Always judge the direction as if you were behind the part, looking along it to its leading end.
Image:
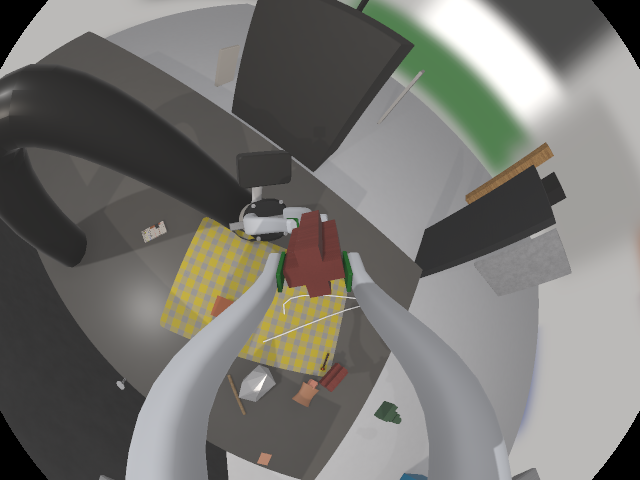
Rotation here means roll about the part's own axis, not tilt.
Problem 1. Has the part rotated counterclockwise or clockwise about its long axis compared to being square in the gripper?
Counterclockwise
